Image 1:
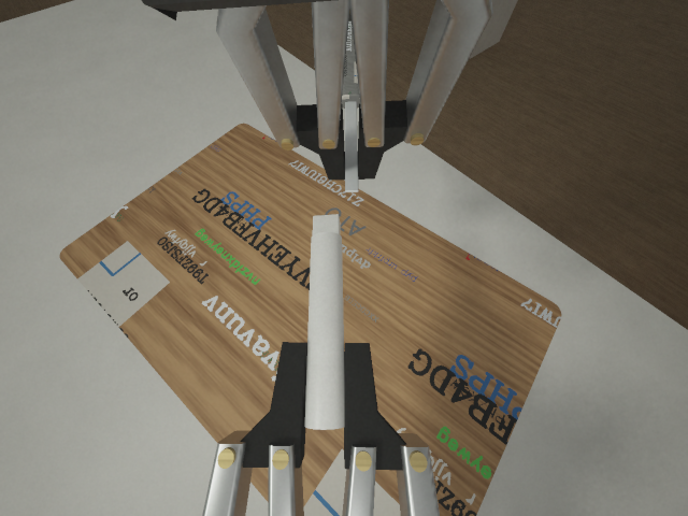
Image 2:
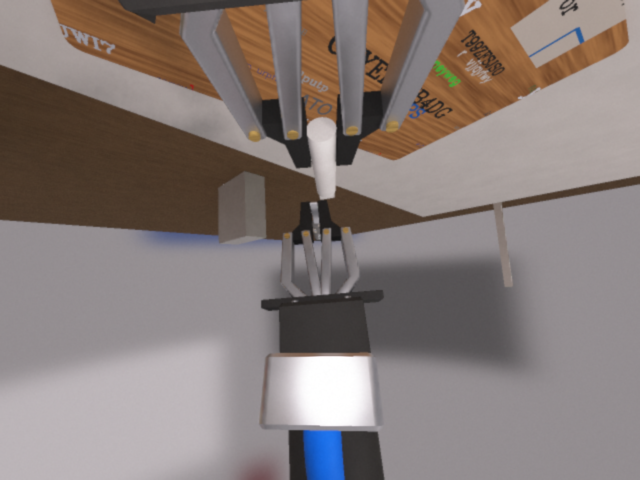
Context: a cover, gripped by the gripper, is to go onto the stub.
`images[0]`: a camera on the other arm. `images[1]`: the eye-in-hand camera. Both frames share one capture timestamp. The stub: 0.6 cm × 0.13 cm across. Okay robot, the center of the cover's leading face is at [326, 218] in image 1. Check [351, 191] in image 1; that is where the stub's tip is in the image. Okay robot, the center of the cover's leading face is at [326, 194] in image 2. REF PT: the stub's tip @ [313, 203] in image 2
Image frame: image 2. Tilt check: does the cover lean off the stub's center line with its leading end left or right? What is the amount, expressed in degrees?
Right, 1°
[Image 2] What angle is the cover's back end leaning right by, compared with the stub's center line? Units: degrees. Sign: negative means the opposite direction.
-1
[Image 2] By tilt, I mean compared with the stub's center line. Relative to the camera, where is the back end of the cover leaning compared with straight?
Toward the camera
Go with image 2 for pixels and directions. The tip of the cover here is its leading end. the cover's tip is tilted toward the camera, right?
no
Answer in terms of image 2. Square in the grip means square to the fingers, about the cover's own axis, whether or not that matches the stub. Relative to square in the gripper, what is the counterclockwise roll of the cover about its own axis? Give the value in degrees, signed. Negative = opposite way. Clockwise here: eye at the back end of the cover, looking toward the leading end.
+6
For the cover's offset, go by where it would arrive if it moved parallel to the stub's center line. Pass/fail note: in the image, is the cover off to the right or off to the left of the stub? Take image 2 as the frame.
Off to the right
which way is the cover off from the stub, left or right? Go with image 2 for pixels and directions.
right
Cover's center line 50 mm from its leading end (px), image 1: [325, 342]
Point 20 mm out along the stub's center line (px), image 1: [352, 232]
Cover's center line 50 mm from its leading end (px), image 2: [323, 159]
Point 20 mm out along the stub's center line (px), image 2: [311, 192]
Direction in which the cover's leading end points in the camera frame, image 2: [0.09, 0.15, 0.99]
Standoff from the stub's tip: 13 mm
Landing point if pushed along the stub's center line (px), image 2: [326, 201]
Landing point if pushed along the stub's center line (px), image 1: [327, 192]
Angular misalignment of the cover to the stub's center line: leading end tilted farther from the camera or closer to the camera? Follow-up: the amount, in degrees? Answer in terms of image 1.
Farther, 2°
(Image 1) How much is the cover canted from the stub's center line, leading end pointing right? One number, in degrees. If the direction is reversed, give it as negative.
-1
